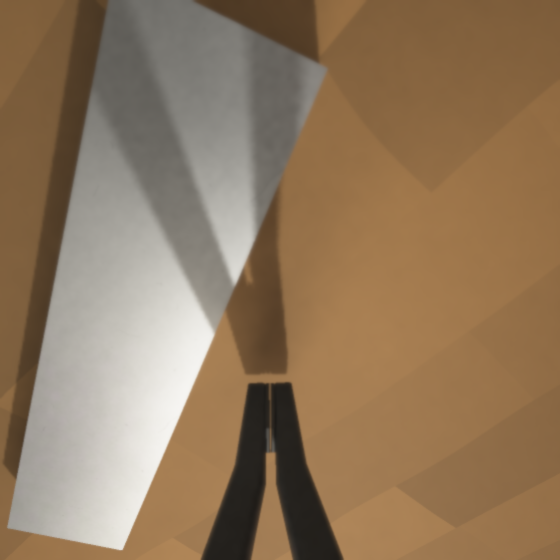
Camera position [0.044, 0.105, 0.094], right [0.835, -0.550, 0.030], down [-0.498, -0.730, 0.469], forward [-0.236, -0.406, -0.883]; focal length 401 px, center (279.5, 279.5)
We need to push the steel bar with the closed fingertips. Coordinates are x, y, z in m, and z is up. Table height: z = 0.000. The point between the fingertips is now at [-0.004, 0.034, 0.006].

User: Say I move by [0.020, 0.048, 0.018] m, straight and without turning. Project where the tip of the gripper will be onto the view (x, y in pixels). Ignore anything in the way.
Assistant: [217, 269]

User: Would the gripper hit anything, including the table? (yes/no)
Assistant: no

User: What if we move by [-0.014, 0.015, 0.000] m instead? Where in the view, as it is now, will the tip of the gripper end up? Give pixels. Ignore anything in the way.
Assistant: [200, 382]
